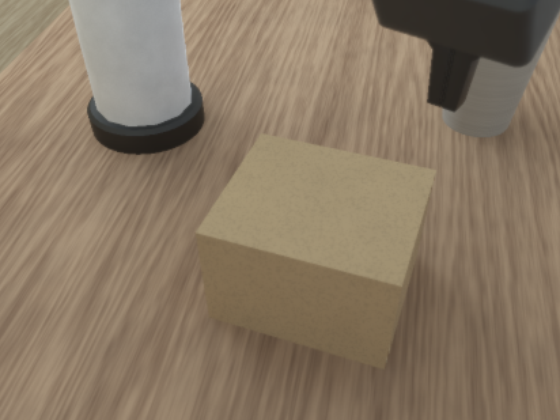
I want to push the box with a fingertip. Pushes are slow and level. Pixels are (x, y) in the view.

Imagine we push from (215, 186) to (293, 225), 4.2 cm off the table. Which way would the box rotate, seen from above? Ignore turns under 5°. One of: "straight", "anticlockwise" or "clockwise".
straight
